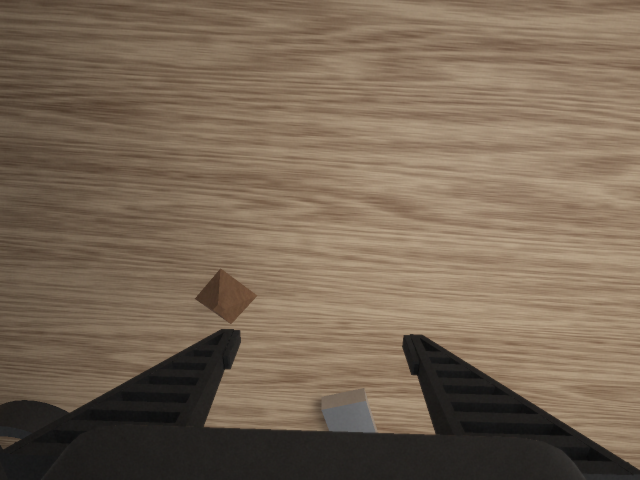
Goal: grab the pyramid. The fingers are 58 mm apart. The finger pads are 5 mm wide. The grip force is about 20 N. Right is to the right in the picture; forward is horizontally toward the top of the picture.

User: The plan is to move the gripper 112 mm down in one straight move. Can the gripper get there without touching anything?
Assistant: No.

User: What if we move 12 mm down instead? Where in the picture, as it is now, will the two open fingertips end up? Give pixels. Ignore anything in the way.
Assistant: (248, 316) and (395, 320)

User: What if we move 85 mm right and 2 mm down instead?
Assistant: (475, 334) and (637, 339)

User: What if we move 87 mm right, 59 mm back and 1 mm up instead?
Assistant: (461, 459) and (603, 464)

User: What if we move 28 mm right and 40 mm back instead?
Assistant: (318, 420) and (464, 425)

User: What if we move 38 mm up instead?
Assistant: (203, 429) and (435, 436)

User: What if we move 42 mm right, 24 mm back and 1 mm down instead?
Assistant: (355, 386) and (506, 391)
